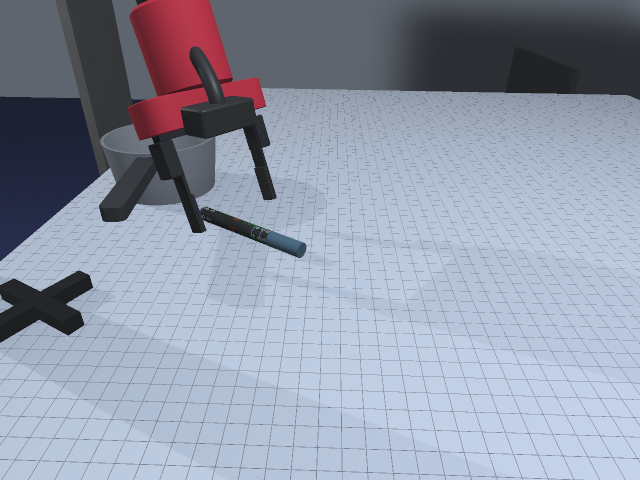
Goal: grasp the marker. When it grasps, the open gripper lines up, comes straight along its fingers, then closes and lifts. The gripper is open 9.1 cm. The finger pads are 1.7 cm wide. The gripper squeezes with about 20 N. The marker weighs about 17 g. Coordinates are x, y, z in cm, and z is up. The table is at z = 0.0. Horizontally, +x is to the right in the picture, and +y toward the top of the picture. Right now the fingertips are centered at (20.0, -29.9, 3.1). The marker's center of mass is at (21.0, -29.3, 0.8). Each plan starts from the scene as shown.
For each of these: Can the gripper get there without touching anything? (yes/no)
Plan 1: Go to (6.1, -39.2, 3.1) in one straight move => no
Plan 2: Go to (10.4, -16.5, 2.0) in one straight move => no
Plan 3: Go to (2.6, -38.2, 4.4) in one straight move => no
